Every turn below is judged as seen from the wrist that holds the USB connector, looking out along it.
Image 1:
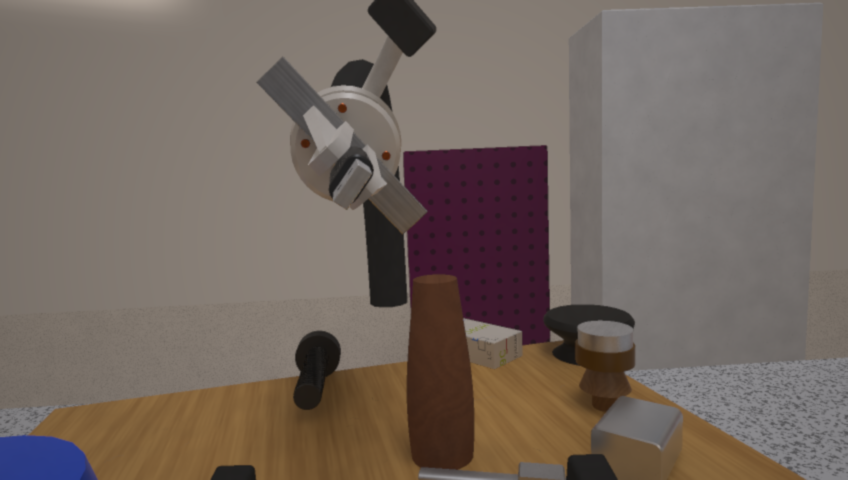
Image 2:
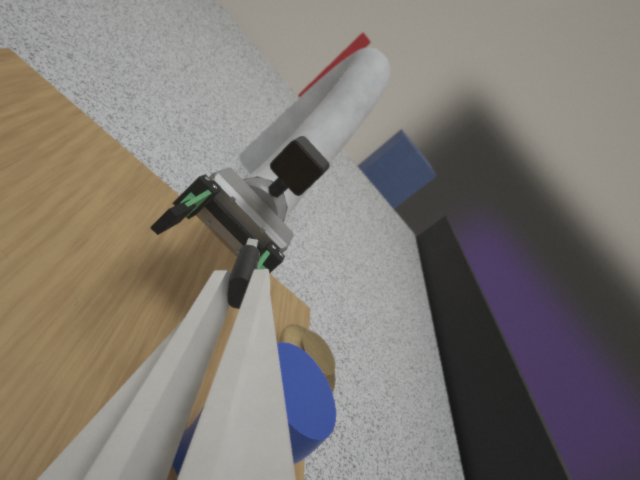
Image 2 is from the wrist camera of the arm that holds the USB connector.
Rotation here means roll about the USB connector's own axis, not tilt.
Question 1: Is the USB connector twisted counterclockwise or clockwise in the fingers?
clockwise
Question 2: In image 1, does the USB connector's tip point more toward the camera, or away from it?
toward
